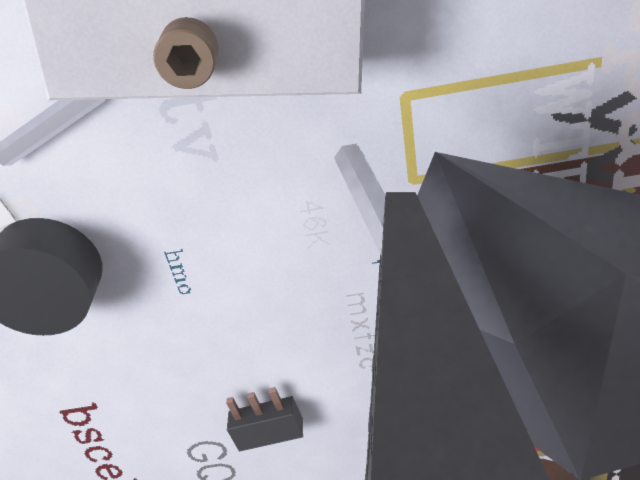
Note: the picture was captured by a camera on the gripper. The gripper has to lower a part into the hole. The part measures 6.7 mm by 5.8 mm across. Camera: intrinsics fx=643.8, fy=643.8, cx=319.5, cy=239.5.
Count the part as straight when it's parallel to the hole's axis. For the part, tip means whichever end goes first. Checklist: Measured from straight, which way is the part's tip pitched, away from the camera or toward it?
The tip is pitched 11° toward the camera.

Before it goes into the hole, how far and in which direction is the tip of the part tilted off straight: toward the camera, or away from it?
11° toward the camera

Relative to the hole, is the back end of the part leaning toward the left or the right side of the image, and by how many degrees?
Toward the right side, 15 degrees

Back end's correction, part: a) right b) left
b

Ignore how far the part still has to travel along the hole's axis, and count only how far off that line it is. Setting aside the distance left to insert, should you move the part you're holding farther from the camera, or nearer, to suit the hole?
Nearer

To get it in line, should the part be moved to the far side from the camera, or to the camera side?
To the camera side, 16 mm.

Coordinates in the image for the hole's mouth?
(184, 60)

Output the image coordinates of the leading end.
(347, 154)

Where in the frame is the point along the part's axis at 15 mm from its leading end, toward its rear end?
(371, 200)

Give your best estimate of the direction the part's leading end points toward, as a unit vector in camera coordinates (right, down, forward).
[-0.29, -0.70, 0.65]

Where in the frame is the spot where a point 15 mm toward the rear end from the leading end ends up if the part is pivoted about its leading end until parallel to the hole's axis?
(354, 189)

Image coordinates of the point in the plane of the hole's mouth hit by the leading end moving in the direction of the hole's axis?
(345, 142)
